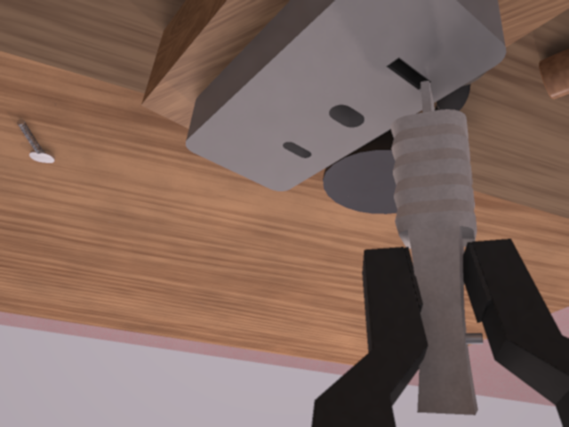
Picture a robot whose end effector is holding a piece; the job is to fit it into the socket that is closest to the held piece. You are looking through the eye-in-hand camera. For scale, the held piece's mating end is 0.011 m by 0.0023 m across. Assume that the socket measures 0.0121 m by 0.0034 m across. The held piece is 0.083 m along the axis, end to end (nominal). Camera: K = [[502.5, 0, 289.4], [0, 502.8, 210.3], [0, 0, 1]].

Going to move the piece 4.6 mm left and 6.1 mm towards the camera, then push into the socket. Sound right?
Not yet. Tilt the piece's rear end 11° towards the camera, pivoting on its tip. Twist it 32° counterclockwise, as seen from its rear end. Then make that move, and slide it straight in.

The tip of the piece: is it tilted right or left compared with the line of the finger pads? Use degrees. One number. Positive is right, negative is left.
5

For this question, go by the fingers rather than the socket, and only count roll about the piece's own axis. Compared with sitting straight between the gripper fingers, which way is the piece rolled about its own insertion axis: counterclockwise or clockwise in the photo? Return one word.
counterclockwise

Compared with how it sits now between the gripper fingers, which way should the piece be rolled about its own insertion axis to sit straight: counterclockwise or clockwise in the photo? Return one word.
clockwise

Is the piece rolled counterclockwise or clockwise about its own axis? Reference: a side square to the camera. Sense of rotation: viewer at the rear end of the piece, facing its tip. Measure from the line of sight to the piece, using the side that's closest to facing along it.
counterclockwise
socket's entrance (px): [409, 74]
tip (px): [427, 91]
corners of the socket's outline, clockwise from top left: [388, 66], [398, 59], [428, 81], [418, 88]
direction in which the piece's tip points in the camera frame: [0.02, -0.95, 0.31]
